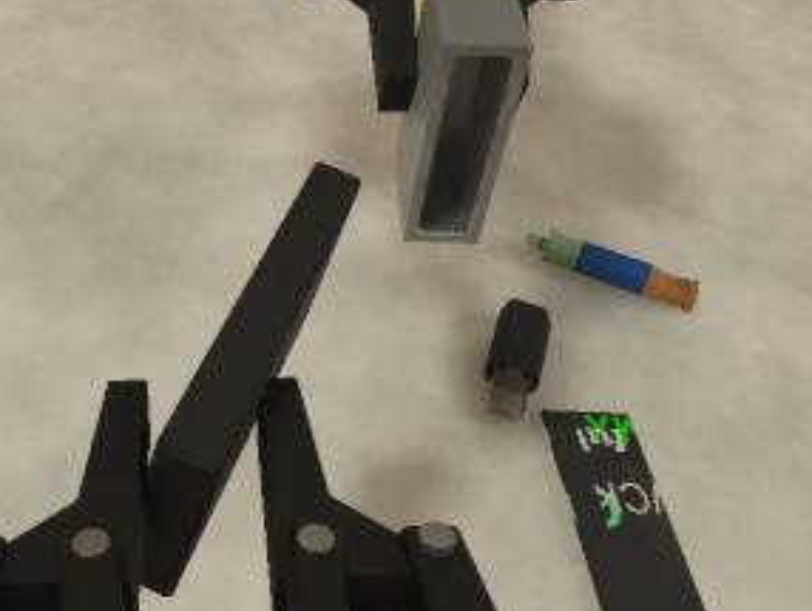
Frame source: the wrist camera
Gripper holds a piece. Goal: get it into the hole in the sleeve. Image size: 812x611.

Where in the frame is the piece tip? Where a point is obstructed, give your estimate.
[311, 244]

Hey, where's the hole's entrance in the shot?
[462, 153]

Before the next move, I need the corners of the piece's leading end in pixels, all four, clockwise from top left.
[320, 162], [358, 178], [303, 314], [271, 300]

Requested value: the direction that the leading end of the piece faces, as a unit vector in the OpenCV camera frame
[0.38, -0.61, 0.70]

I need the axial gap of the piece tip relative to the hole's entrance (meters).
0.0070

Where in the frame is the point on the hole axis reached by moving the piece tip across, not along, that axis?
[466, 177]

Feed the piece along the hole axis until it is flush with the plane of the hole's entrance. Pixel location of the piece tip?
[311, 220]

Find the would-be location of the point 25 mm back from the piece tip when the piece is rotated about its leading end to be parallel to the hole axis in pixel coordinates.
[312, 341]

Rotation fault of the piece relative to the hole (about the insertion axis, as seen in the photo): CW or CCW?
CW

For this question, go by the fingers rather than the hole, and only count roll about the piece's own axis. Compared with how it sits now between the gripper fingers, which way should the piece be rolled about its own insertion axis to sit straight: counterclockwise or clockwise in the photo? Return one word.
counterclockwise

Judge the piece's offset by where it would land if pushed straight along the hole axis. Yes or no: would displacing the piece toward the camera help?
Yes

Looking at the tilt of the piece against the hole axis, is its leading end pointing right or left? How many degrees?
18 degrees right

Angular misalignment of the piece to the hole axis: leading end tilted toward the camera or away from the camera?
Away

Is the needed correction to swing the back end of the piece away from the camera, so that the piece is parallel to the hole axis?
Yes
